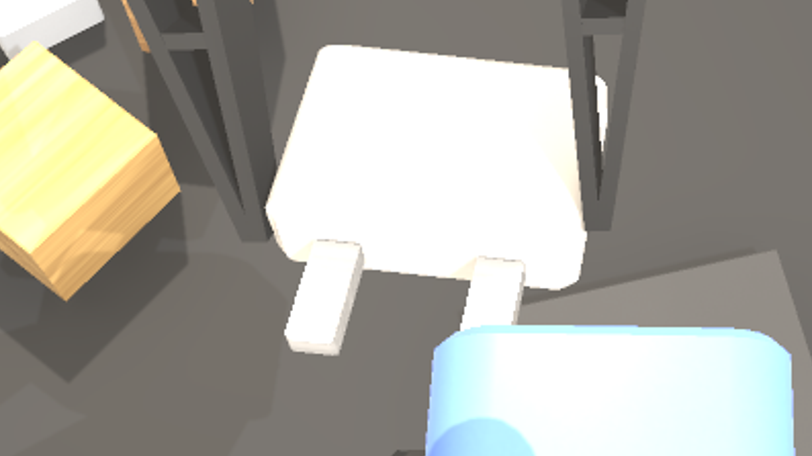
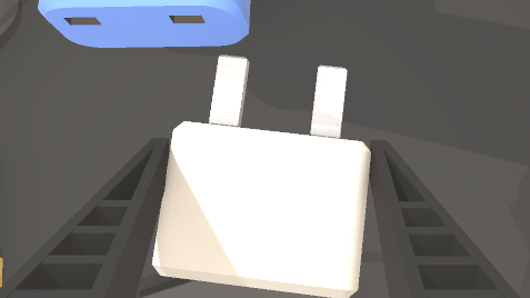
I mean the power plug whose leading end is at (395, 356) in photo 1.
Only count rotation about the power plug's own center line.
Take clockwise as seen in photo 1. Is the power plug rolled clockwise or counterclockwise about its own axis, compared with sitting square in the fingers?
Clockwise
